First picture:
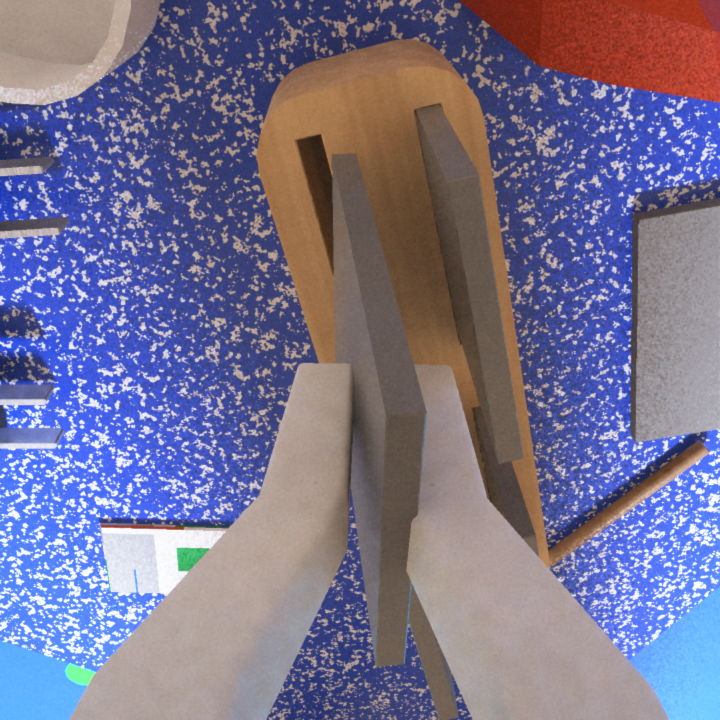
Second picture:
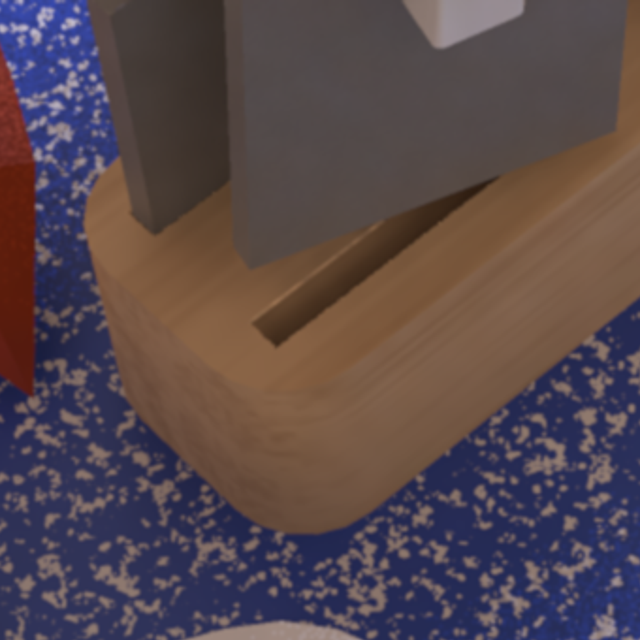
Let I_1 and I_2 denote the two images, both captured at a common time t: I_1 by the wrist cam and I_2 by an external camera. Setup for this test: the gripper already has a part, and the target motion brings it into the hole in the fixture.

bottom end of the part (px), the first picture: (344, 273)
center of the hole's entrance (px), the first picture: (341, 260)
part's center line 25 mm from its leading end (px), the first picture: (360, 357)
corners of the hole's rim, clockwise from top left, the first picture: (296, 140), (320, 134), (380, 361), (359, 365)
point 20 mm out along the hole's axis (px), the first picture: (343, 309)
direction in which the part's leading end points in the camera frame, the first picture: [-0.11, -0.62, 0.78]
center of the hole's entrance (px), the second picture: (421, 213)
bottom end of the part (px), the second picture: (428, 188)
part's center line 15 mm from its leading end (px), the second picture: (431, 91)
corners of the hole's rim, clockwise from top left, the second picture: (250, 322), (559, 86), (585, 108), (276, 346)
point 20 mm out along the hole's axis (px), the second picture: (411, 103)
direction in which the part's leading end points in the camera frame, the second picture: [-0.06, 0.62, 0.78]
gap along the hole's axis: 3.2 mm
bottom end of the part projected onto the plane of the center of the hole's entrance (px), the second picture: (429, 205)
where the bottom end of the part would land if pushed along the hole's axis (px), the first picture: (344, 266)
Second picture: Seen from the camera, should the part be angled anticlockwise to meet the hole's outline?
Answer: Yes
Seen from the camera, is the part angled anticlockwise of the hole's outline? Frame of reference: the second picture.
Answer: No
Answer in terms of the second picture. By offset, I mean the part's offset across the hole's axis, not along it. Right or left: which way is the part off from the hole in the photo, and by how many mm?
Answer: Right, 1.0 mm
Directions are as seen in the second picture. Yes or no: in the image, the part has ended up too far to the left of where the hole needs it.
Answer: No
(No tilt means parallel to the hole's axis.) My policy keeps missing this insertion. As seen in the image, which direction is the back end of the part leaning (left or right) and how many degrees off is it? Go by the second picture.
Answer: Right, 5 degrees
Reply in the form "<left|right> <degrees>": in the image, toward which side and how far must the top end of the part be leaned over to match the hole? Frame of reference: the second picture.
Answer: left 5
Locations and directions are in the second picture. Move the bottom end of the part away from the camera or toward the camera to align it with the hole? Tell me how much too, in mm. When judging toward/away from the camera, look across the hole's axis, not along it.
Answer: toward, 0.9 mm
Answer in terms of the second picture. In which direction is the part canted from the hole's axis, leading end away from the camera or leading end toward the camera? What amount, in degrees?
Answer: toward, 7 degrees
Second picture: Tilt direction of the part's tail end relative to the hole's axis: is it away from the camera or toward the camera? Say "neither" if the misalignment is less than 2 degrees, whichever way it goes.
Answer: away
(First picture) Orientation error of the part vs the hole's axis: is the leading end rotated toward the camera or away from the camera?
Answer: toward
